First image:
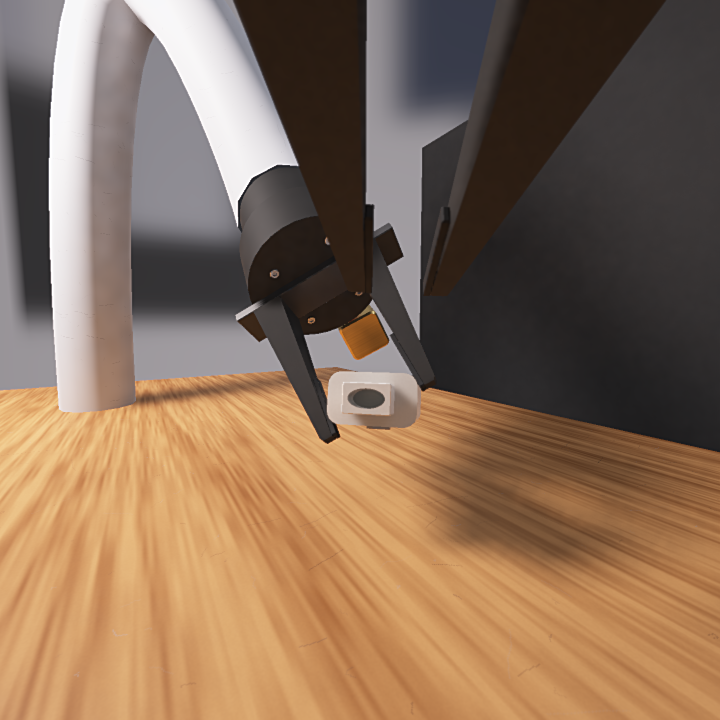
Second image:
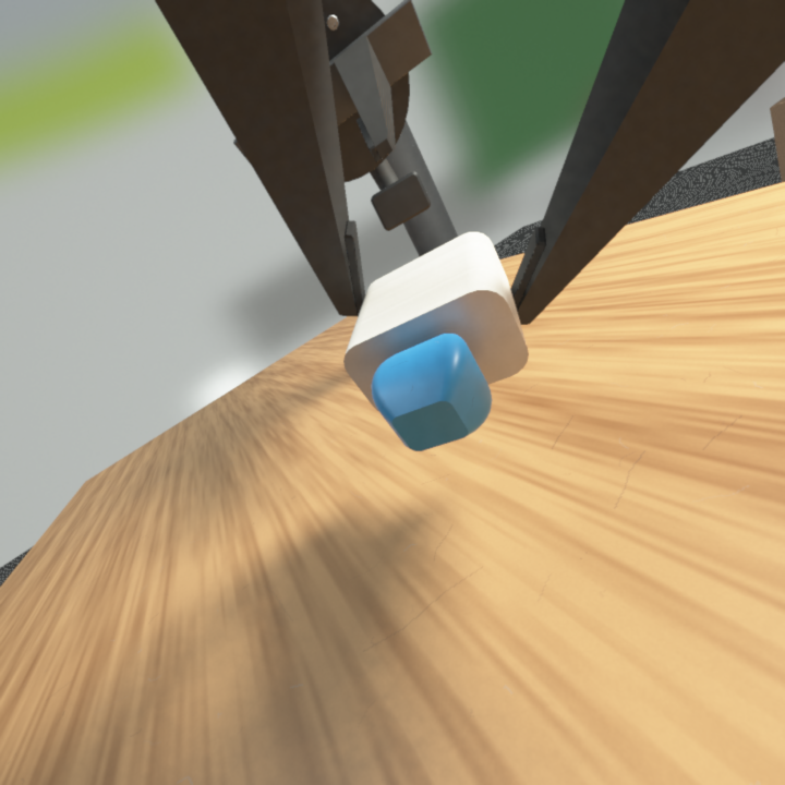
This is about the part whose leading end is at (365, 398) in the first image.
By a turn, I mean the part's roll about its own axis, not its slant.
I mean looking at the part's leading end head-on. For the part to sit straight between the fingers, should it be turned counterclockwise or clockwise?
counterclockwise

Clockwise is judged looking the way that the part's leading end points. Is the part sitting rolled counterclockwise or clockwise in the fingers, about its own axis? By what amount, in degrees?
counterclockwise, 31°

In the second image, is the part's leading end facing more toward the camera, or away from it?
away

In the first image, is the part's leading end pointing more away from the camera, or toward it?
toward

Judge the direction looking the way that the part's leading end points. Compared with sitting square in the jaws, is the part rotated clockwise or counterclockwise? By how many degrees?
counterclockwise, 31°

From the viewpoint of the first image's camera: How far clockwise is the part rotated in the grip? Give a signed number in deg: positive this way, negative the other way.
31
